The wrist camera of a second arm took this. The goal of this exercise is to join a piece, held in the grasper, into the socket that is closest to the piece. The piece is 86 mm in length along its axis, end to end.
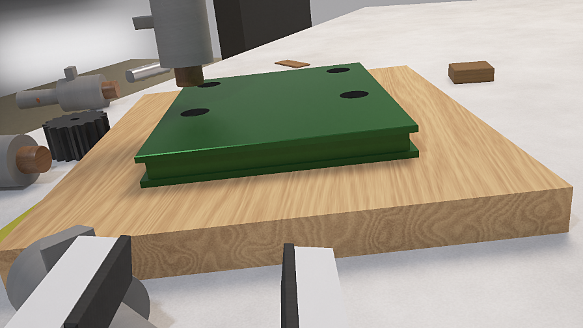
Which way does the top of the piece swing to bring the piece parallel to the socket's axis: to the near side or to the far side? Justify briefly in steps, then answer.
If it were straight, the piece would be seen about 79° from end-on
It's seen about 82° from end-on
Its top leans 82 - 79 = 3° to the far side, so its tip points to the near side
Final answer: Near side
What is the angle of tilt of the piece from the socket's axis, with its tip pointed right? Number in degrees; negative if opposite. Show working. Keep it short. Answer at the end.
Tip at (190, 84)
30 mm back along its center line: (182, 30)
If it were straight, that would be at (181, 31)
The difference has a component of 1.3 px right
At about 1.85 px/mm, that's 1.3 / 1.85 = 0.7 mm
Its top leans asin(0.7 / 30) = 1° that way, so its tip points left
Final answer: -1
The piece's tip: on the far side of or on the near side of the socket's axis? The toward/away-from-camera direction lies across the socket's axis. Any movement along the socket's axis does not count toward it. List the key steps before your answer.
Tip at (190, 84), socket at (195, 112)
Gap along the axis ≈ 11.6 mm
Pushed straight in, it lands at (194, 104)
Its miss has a component of 7.8 px to the far side
Scale that way ≈ 0.43 px/mm
Offset = 7.8 / 0.43 = 18.1 mm
Final answer: Far side
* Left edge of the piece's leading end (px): (177, 86)
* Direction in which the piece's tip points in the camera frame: [0.09, 0.95, 0.31]
